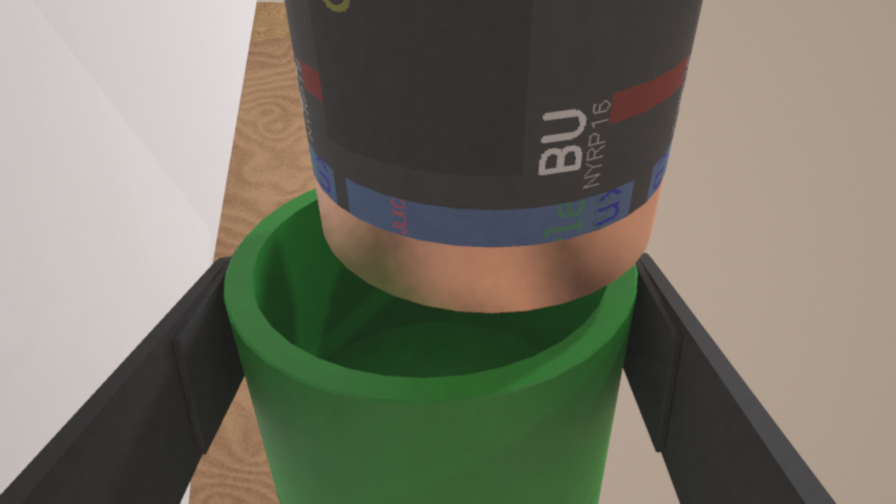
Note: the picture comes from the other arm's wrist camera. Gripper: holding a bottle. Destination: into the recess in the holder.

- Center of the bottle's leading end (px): (485, 210)
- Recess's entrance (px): (431, 252)
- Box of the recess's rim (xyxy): [253, 173, 608, 376]
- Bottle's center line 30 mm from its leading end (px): (488, 46)
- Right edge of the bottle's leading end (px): (634, 208)
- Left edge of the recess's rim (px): (257, 254)
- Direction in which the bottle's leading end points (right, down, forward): [0.02, 0.79, 0.61]
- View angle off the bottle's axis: 55.9°
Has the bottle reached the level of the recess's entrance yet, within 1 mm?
No
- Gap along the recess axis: 9.0 mm
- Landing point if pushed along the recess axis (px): (484, 251)
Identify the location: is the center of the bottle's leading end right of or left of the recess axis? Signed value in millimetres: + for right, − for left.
10.0
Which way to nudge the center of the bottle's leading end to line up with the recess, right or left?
Left
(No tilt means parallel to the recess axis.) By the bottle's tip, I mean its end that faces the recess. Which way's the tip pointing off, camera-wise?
Away from the camera.
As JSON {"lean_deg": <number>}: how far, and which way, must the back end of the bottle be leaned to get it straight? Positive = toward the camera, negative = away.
{"lean_deg": -3.8}
